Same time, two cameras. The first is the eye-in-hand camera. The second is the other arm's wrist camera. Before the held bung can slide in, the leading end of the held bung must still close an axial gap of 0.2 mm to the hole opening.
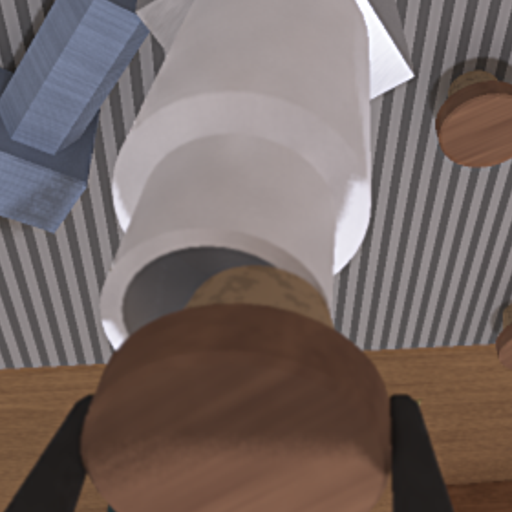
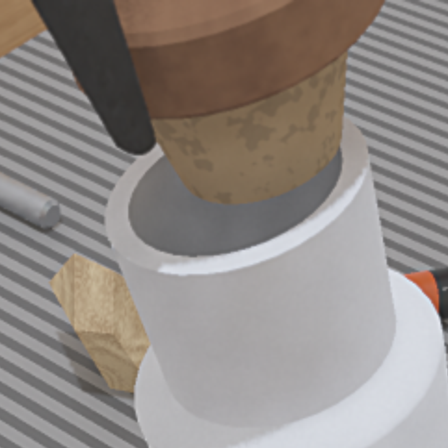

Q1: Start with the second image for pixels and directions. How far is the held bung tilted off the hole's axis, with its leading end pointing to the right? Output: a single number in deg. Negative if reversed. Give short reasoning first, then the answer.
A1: Leading end at (260, 151)
10 mm back along its center line: (242, 80)
If it were straight, that would be at (242, 80)
The difference has a component of 0.0 px to the right
At about 7.89 px/mm, that's 0.0 / 7.89 = 0.0 mm
Its tail end leans asin(0.0 / 10) = 0° that way
=> 0

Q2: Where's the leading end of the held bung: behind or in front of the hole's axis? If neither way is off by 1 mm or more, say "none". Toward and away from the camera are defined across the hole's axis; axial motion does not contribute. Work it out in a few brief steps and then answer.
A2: The second image: leading end at (260, 151), hole at (233, 183)
The first image: leading end at (259, 320), hole at (216, 320)
Let g be the gap along the axis, d the offset away from the second image's camera, and s the offset to the right in the second image
s ≈ 4.6 mm
In the second image it looks 2.8 mm out along the axis: 0.85 g + 0.53 d - 0.01 s = 2.8
In the first image it looks -1.1 mm out along the axis: 0.7 g - 0.6 d + 0.4 s = -1.1
Solving: g = 0.2 mm, d = 5.1 mm
=> behind

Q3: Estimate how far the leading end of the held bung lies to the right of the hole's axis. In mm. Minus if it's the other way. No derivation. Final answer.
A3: +4.6
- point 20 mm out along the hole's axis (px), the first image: (193, 422)
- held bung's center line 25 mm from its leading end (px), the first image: (238, 453)
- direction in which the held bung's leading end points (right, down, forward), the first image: [0.00, -0.52, 0.86]
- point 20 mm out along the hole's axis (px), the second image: (191, 36)
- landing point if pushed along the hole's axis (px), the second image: (260, 152)
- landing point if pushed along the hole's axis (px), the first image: (260, 320)

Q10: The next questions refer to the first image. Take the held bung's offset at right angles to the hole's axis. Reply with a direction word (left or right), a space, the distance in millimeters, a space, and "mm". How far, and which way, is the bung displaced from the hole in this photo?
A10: right 6.7 mm

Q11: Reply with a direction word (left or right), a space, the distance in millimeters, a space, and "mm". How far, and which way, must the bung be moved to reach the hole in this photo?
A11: left 6.7 mm
